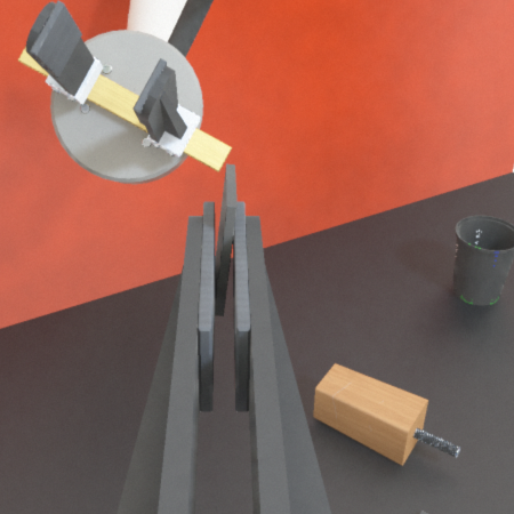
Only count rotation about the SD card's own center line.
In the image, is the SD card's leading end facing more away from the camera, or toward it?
Away
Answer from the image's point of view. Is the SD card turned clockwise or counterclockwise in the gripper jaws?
Clockwise
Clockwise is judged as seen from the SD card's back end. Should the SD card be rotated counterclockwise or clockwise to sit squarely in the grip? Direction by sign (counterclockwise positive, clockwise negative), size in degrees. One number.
6.4
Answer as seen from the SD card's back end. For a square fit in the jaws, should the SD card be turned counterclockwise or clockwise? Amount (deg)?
6.4 deg counterclockwise
